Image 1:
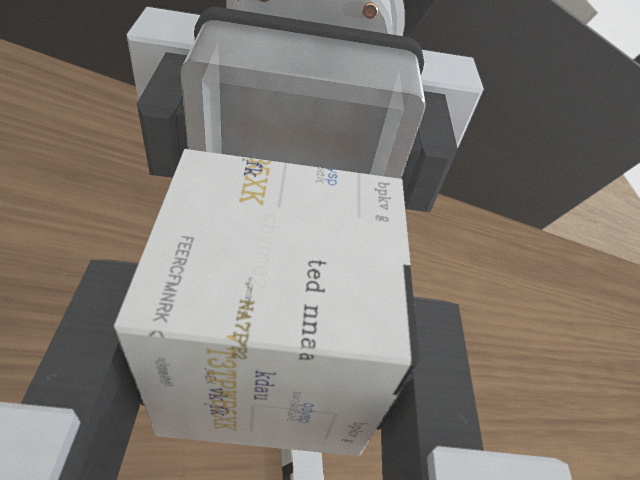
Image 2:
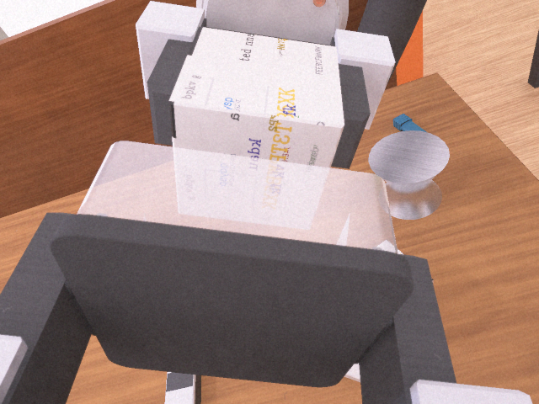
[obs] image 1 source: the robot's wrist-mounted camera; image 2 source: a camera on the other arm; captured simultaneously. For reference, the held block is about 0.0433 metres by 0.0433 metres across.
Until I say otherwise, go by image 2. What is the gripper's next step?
It's lined up and straight, so guide it straight in.
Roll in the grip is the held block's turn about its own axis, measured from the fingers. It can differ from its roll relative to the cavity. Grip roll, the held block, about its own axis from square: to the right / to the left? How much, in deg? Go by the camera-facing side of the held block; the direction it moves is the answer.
0.0°
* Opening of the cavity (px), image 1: (295, 172)
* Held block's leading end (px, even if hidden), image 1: (286, 234)
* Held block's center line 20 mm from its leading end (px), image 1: (276, 306)
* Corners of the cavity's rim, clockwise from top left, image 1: (201, 80), (404, 110), (363, 241), (210, 221)
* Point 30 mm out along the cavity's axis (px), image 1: (283, 260)
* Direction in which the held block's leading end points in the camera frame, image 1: [0.05, -0.75, 0.66]
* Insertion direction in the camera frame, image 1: [0.05, -0.75, 0.66]
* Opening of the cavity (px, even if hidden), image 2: (241, 239)
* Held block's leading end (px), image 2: (250, 176)
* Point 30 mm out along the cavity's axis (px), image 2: (252, 157)
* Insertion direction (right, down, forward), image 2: [-0.06, 0.75, -0.66]
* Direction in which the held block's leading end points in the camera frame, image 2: [-0.06, 0.75, -0.66]
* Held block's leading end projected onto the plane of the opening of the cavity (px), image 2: (241, 239)
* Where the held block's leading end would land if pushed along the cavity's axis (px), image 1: (295, 172)
